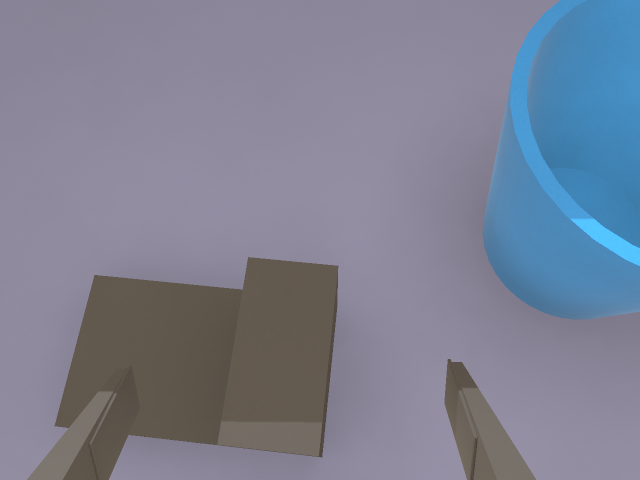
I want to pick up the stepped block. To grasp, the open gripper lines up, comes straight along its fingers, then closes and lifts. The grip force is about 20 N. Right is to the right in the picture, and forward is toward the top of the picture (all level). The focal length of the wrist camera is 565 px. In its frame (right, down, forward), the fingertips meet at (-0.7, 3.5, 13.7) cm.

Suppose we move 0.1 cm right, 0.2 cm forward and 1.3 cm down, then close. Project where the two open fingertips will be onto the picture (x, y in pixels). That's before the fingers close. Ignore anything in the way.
(158, 383) and (441, 378)

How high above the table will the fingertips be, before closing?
2.1 cm

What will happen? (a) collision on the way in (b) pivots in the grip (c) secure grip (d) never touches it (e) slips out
c
